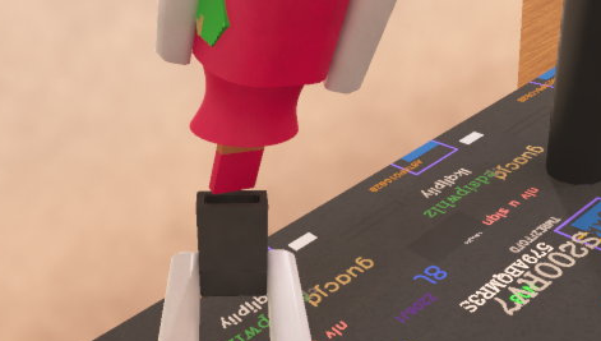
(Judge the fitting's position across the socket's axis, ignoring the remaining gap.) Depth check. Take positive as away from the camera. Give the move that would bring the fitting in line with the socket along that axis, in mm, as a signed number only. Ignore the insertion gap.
-2
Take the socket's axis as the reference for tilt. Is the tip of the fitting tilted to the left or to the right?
The tip is tilted to the left.
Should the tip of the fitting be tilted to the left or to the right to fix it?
The tip should be tilted to the right.
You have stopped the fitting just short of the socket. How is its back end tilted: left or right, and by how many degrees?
Right, 11.6°
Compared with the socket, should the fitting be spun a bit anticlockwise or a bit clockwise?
clockwise
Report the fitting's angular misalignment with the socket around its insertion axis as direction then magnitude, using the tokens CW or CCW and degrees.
CCW 28.8
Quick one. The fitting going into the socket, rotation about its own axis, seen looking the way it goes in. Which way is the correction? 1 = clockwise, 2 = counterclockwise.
1
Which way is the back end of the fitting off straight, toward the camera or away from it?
Toward the camera, by 6.2°.
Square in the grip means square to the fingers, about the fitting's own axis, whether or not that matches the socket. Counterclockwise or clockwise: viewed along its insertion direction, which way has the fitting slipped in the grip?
It has slipped counterclockwise in the grip.
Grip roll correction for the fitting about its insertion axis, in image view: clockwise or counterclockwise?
clockwise
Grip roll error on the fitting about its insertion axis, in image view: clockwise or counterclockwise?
counterclockwise
